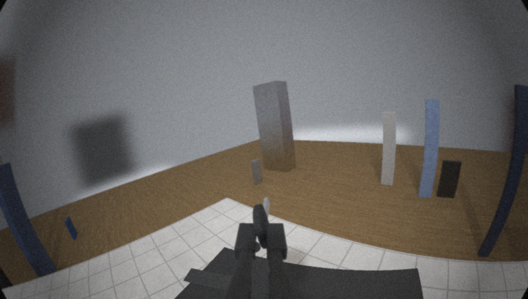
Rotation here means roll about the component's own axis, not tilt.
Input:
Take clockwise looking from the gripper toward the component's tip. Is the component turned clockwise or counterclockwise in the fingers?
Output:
counterclockwise

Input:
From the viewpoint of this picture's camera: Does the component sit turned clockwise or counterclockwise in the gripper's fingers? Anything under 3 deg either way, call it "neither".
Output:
counterclockwise
